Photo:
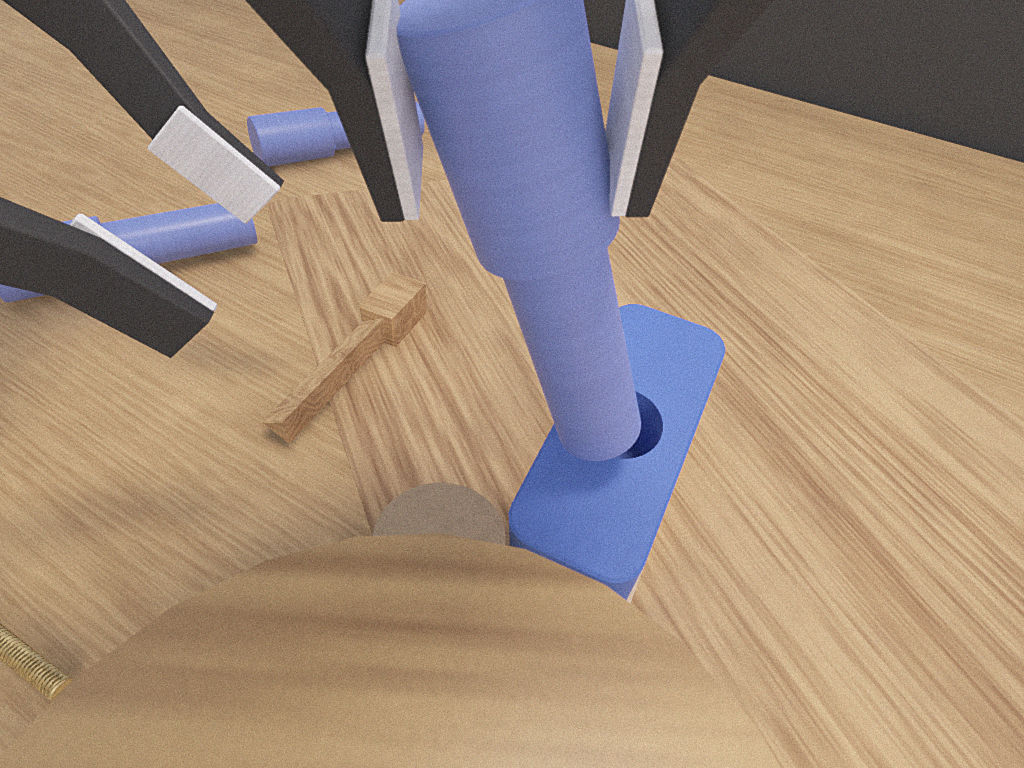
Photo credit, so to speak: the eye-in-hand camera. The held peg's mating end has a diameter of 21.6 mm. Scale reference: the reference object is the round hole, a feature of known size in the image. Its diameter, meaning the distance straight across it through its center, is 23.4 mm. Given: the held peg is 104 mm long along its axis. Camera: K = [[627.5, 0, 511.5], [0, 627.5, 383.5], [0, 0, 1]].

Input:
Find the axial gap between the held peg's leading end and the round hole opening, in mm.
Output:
12.2 mm
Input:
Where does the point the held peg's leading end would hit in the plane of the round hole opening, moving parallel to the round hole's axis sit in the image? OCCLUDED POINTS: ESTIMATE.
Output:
(594, 448)
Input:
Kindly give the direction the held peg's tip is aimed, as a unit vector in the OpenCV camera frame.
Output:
[0.26, 0.66, 0.71]
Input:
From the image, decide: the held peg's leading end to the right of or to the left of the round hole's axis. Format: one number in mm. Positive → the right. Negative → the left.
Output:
-5.6
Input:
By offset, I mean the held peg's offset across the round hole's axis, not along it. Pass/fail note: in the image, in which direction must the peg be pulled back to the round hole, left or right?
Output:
Right
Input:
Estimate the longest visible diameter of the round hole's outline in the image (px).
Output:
83 px
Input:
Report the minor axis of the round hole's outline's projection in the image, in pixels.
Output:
69 px
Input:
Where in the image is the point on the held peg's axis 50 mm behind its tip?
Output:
(558, 278)
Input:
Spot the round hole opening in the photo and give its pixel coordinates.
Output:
(621, 422)
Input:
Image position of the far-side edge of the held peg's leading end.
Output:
(607, 395)
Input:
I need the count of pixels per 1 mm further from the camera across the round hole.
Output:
3.0
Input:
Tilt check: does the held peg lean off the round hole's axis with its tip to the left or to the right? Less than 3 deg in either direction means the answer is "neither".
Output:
Right
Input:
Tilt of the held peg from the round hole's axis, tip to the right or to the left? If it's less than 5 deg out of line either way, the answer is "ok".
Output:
Right
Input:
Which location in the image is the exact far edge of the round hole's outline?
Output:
(629, 389)
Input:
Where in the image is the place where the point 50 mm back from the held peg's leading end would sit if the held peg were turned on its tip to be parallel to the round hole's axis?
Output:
(626, 297)
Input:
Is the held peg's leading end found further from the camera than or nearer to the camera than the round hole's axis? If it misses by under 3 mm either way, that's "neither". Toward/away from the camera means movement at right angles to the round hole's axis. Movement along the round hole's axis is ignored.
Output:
Nearer
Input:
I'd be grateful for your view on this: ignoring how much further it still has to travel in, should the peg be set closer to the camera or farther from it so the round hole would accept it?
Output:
farther
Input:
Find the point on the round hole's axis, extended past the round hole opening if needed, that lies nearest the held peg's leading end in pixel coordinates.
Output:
(627, 398)
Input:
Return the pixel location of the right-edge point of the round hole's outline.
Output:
(662, 432)
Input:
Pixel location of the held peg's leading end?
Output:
(599, 426)
